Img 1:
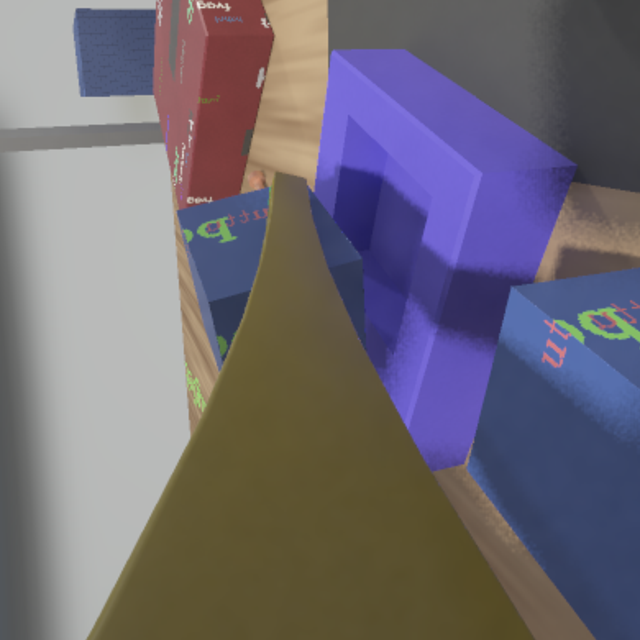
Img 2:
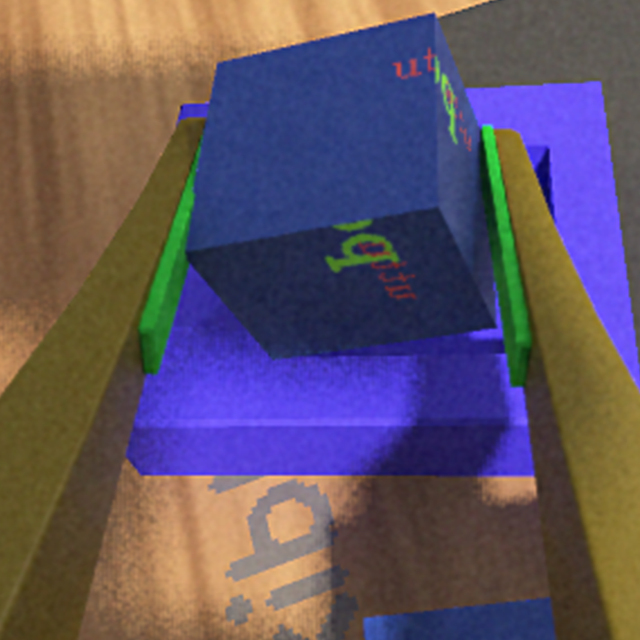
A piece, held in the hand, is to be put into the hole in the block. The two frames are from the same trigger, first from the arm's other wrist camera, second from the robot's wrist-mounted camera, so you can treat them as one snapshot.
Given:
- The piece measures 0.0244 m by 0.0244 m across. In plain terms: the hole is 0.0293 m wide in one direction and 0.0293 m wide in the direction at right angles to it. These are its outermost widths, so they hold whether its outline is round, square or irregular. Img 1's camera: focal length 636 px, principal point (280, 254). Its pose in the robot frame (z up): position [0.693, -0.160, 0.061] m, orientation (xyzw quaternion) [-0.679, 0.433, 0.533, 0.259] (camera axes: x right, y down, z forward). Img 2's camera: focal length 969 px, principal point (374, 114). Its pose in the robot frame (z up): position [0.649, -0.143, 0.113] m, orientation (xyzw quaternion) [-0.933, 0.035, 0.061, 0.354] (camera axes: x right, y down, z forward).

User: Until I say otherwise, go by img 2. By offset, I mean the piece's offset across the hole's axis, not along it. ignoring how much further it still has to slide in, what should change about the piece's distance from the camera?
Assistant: make it farther

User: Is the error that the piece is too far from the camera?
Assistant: No

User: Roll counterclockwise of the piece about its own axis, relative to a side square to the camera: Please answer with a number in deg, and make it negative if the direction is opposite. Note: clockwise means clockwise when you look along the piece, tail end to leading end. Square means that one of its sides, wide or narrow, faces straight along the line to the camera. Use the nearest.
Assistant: -25.9

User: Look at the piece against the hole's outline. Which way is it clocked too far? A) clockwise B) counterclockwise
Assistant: B

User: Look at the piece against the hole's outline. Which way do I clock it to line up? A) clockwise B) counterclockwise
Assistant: A

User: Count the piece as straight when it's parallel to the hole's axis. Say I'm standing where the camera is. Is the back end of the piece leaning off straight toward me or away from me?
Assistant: Away

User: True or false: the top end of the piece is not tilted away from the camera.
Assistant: False

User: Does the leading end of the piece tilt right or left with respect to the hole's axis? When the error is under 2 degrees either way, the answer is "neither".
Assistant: right

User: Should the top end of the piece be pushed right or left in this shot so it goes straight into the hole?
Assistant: Right.

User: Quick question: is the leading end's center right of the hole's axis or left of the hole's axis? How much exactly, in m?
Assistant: 0.0056 m left

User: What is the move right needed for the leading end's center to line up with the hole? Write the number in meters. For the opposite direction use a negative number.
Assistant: +0.0056
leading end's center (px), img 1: (334, 278)
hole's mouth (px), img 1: (370, 231)
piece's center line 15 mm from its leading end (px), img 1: (244, 304)
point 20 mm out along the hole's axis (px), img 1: (254, 243)
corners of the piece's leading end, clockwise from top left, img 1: (302, 178), (362, 258), (367, 383), (314, 293)
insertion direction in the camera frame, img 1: [0.95, -0.11, 0.30]
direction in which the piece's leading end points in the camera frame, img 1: [0.95, -0.26, 0.18]
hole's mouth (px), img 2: (433, 244)
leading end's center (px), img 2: (384, 246)
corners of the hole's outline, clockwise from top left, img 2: (325, 154), (548, 144), (565, 353), (302, 357)
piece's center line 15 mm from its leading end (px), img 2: (337, 165)
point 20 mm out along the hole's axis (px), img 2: (415, 138)
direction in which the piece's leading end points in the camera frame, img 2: [0.32, 0.64, 0.70]
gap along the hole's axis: 0.0079 m
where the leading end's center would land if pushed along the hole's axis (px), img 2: (393, 283)
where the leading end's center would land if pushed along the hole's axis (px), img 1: (379, 272)
